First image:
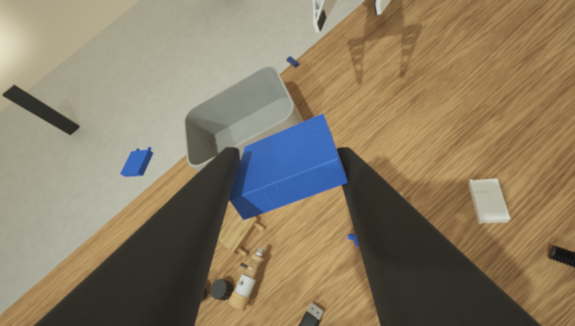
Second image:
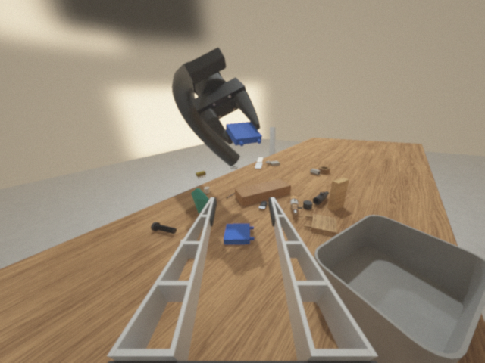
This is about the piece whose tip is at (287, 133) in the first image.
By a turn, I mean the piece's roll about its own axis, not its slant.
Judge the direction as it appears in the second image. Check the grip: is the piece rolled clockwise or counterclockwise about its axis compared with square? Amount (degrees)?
24.5° clockwise
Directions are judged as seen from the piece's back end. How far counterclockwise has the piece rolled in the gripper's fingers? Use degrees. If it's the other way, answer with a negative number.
24.5
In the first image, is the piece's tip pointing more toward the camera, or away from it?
away
